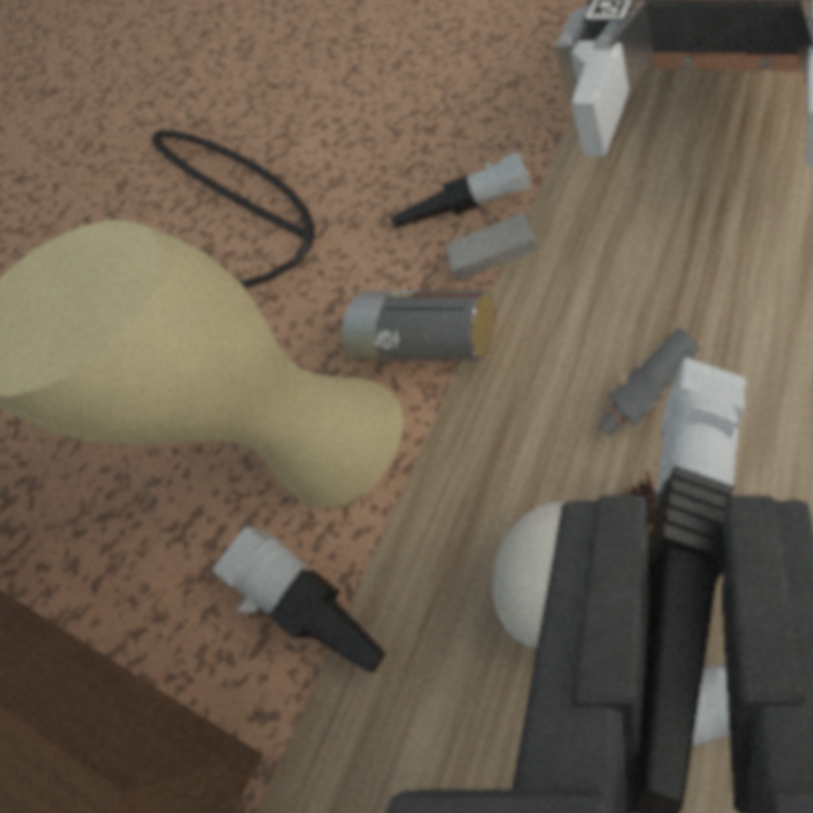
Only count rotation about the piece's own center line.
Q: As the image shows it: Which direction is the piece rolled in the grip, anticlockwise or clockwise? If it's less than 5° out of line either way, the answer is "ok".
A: clockwise

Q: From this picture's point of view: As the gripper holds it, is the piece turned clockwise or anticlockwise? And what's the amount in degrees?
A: 17.4° clockwise
